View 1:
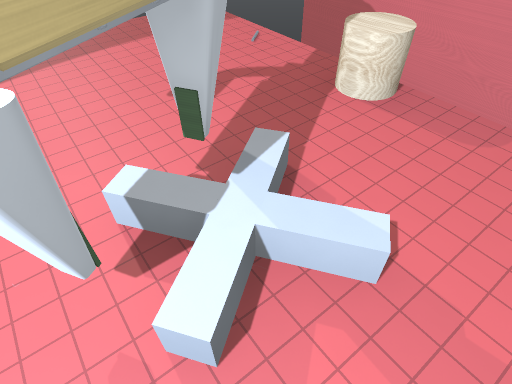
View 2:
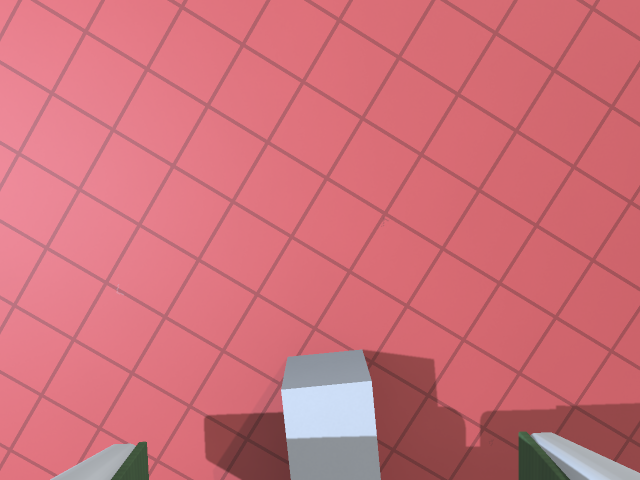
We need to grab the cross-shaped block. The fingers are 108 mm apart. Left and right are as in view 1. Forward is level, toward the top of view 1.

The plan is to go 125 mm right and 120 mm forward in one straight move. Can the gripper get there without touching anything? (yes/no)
no
